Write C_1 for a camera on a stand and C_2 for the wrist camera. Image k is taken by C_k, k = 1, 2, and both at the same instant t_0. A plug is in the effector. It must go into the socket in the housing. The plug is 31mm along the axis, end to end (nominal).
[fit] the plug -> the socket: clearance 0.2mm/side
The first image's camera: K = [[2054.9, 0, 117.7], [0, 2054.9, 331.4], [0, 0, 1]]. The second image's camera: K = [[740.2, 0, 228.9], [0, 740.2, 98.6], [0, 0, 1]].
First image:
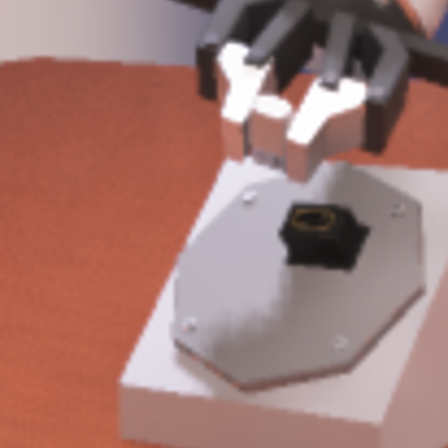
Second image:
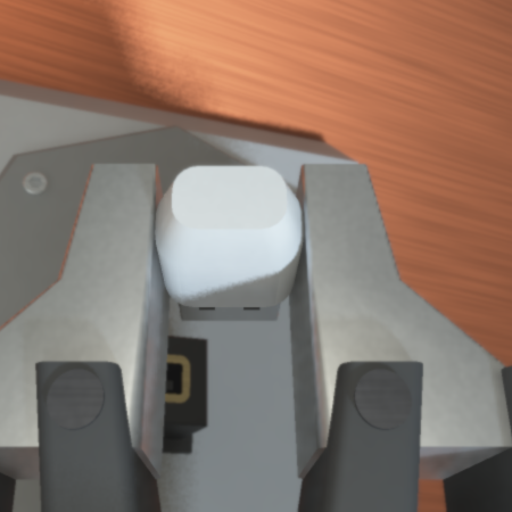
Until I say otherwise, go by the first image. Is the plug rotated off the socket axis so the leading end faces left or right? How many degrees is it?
left, 15.6 deg
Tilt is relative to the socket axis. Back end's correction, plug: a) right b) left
b
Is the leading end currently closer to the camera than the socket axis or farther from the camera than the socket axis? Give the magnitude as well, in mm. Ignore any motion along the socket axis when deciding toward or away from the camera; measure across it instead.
closer, 0.4 mm
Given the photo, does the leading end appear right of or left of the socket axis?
left
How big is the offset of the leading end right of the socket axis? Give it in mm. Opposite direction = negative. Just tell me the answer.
-2.5
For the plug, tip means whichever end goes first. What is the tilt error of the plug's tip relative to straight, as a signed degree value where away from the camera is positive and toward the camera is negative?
+15.6°
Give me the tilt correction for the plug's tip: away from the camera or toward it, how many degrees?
Toward the camera, 15.6°
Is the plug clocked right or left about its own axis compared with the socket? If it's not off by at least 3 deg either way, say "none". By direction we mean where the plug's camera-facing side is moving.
none
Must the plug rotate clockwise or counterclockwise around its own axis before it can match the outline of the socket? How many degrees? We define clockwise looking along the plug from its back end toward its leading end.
counterclockwise, 1.0 deg
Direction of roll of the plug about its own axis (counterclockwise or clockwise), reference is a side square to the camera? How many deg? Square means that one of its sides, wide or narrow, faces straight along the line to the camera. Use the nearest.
Hard to tell from this view: probably between 38.0 deg clockwise and 1.0 deg counterclockwise. I'd look again from closer, or from another side.
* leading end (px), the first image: (272, 163)
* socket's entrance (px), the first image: (312, 219)
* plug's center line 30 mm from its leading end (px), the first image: (271, 107)
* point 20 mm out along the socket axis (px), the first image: (291, 181)
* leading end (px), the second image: (229, 303)
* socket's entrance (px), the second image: (145, 376)
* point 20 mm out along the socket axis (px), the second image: (187, 343)
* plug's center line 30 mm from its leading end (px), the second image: (229, 201)
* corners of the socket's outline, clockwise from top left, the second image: (108, 357), (182, 363), (182, 394), (105, 389)
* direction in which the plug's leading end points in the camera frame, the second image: [0.00, 0.55, 0.84]
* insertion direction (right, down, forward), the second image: [-0.37, 0.51, 0.77]
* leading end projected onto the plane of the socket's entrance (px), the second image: (154, 363)
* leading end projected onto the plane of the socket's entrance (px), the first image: (306, 224)
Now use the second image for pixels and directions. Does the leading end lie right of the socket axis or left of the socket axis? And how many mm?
right, 1.4 mm
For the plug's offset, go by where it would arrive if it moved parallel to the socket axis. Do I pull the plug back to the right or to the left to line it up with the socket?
left
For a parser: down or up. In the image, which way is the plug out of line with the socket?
up
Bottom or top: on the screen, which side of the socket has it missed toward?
top
